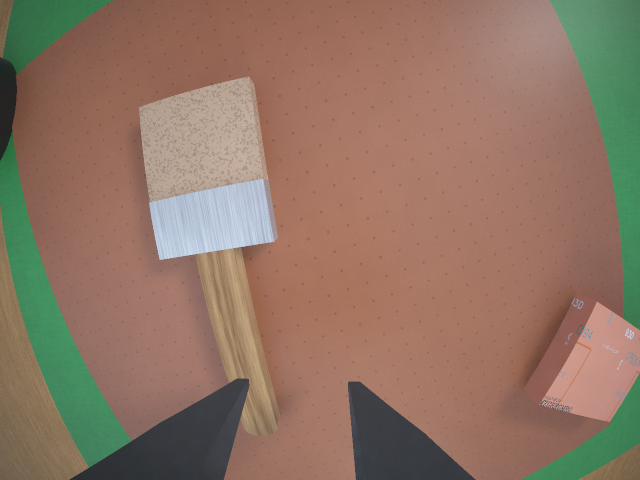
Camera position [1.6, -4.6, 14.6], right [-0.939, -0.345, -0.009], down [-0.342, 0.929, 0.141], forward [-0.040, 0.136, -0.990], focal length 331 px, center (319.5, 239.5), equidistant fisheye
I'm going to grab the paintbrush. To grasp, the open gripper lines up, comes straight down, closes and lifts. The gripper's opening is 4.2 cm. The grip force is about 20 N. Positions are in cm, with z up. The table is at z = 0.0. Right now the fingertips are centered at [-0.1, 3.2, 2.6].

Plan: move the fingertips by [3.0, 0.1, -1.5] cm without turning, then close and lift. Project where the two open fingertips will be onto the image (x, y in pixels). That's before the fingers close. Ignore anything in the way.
[195, 343] and [282, 348]

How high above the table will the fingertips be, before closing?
1.1 cm

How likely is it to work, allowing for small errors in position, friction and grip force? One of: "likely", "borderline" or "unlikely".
borderline

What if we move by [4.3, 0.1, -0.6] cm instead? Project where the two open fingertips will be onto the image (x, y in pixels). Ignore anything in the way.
[163, 340] and [250, 348]
